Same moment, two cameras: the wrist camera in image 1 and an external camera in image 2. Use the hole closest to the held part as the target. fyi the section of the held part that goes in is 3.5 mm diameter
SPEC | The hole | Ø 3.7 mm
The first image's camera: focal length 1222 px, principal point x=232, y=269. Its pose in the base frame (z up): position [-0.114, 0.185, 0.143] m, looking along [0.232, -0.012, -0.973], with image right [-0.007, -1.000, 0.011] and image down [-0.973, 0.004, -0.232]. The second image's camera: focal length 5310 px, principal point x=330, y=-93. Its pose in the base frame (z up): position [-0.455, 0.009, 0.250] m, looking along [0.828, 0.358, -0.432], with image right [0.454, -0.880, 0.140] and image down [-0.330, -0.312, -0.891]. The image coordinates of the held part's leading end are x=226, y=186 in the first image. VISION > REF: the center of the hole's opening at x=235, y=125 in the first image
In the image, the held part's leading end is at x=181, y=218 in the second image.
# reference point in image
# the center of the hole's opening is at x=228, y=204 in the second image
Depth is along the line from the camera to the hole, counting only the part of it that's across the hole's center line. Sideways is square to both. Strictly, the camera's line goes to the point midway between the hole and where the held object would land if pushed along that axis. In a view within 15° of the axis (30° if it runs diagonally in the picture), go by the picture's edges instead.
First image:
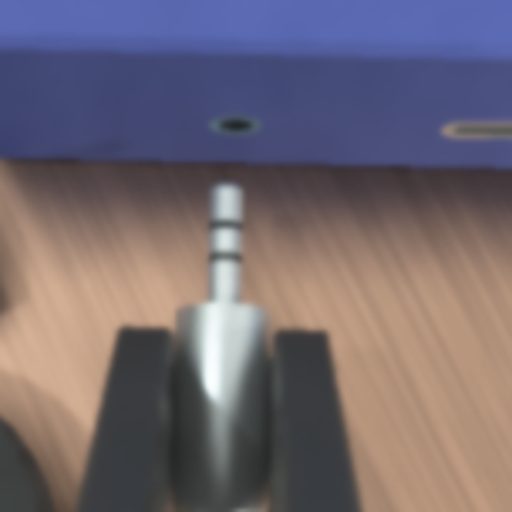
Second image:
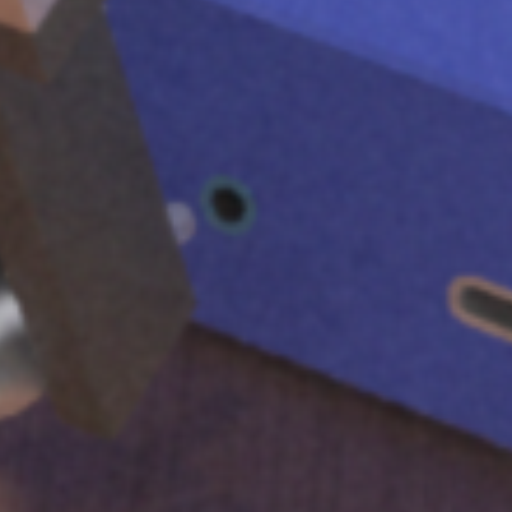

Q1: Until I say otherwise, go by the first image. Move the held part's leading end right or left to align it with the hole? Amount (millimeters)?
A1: right, 1 mm
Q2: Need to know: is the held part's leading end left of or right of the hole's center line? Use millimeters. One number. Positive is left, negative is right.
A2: 1
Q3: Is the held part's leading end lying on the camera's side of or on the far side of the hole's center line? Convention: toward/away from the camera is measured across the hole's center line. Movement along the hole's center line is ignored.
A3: camera's side
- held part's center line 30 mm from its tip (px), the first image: x=220, y=466
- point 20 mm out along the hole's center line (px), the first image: x=232, y=301
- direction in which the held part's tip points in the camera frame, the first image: [0.02, -0.97, 0.23]
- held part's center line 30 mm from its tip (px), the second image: x=5, y=346
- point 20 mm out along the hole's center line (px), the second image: x=116, y=287
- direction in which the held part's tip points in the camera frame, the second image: [0.48, -0.32, 0.82]
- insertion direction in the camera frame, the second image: [0.48, -0.32, 0.82]
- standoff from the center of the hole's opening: 8 mm
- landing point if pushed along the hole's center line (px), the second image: x=222, y=188
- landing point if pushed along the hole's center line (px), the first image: x=228, y=120
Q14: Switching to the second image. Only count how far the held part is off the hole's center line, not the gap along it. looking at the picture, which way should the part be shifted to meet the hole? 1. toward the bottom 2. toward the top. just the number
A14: 1
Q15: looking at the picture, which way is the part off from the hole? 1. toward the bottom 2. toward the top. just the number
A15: 2
